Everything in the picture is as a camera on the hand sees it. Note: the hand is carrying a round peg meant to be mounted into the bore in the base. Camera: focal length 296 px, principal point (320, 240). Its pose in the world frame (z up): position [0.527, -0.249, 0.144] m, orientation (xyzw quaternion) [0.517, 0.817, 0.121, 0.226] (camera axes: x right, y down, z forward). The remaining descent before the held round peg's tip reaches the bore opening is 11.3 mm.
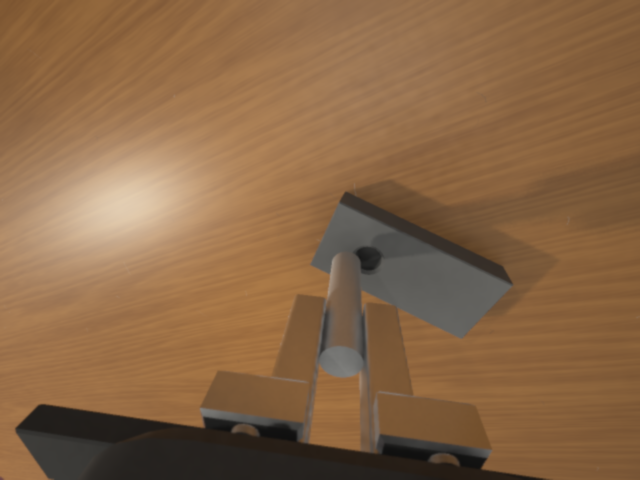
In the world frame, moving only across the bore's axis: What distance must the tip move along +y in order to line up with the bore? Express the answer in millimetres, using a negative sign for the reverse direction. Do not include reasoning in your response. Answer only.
9
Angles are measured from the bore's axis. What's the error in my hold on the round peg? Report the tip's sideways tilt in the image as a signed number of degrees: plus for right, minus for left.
-8°
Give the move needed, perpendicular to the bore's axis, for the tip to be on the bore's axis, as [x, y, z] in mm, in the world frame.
[-0.3, 9.3, 0.0]
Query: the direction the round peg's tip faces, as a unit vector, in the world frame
[0.04, -0.14, -0.99]
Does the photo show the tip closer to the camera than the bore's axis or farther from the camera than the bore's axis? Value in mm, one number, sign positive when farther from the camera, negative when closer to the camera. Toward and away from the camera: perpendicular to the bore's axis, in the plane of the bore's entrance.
-2
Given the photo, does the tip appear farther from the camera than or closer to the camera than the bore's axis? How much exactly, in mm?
2 mm closer
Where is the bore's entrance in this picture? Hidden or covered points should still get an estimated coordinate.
(367, 260)
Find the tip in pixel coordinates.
(346, 264)
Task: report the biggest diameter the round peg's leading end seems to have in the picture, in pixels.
28
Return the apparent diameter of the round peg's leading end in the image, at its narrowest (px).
24
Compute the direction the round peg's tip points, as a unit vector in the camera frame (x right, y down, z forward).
[0.11, -0.45, 0.88]
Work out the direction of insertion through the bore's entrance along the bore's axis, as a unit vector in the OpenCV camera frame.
[0.24, -0.43, 0.87]
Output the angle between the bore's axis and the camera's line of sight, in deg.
30
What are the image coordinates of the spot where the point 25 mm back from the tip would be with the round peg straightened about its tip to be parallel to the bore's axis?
(335, 296)
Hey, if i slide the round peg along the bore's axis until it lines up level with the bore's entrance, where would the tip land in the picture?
(350, 252)
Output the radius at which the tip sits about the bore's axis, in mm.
9
